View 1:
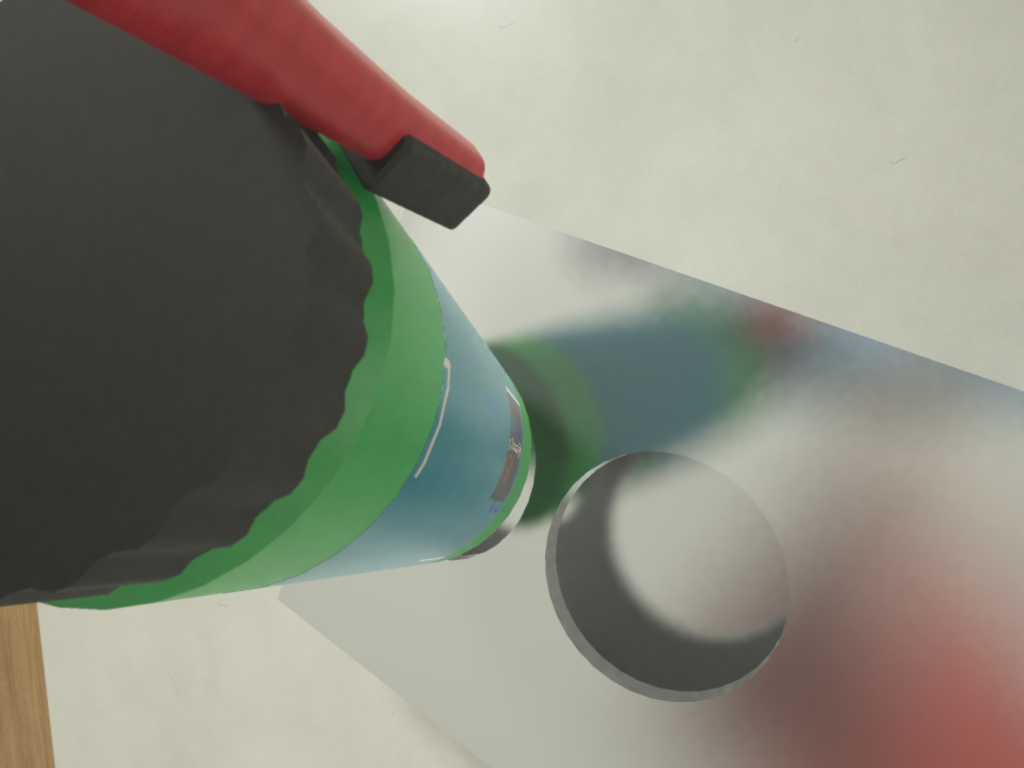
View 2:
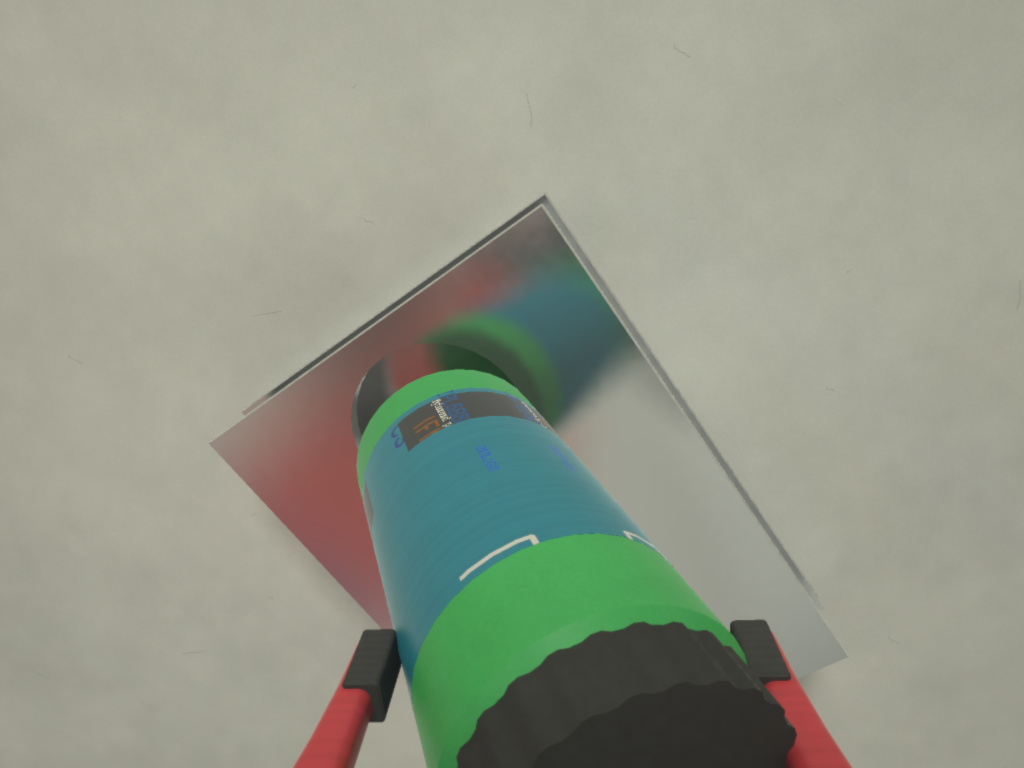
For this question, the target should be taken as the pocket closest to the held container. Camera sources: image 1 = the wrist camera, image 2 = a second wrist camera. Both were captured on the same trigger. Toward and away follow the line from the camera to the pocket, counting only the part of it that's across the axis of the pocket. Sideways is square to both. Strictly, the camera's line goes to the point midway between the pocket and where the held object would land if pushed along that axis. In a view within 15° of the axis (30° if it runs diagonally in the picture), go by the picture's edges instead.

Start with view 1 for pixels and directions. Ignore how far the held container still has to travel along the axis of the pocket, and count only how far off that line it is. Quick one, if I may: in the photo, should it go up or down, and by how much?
Down, 2.4 mm

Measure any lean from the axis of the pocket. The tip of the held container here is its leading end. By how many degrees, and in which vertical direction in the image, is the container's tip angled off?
9° down

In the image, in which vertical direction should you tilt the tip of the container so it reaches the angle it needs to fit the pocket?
Up

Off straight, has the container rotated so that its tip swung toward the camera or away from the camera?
Away from the camera

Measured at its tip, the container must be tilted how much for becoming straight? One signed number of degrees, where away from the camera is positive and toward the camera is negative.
-21°

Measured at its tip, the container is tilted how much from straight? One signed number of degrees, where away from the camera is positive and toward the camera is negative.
+21°

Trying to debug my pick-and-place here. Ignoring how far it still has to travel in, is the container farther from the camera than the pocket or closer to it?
Closer

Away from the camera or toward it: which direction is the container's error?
Toward the camera.
